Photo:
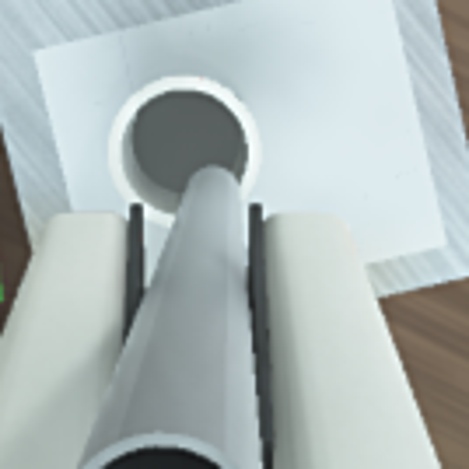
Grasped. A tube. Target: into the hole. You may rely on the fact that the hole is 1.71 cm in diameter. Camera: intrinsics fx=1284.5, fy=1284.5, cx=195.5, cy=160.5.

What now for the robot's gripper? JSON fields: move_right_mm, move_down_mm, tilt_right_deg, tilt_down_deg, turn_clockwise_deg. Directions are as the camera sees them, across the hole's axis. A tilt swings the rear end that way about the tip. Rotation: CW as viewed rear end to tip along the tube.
{"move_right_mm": -3.8, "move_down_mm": -5.2, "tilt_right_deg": 2, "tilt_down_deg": 1, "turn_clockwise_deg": 0}
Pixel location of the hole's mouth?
(184, 152)
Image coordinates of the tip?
(213, 193)
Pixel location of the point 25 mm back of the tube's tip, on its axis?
(210, 213)
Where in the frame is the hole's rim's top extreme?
(184, 88)
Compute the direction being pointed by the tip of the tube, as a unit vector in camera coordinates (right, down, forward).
[0.03, -0.07, 1.00]
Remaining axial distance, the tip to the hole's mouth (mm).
Can't tell exactly from nearly end-on: roughly 0 to 4 mm. A look from the side would help.
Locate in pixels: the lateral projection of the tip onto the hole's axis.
(184, 153)
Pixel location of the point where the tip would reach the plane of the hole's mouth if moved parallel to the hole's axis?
(213, 191)
